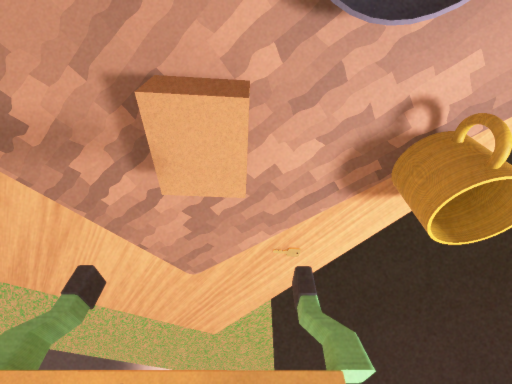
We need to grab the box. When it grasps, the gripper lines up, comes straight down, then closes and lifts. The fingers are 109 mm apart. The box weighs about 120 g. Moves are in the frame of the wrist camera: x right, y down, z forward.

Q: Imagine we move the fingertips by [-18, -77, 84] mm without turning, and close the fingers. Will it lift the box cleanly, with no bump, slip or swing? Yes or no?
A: No

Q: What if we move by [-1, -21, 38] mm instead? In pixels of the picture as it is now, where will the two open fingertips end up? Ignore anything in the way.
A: [134, 227] and [284, 228]

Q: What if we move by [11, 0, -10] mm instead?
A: [111, 280] and [317, 281]

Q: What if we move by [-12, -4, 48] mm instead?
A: [126, 247] and [268, 247]

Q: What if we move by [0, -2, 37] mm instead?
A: [134, 253] and [285, 254]
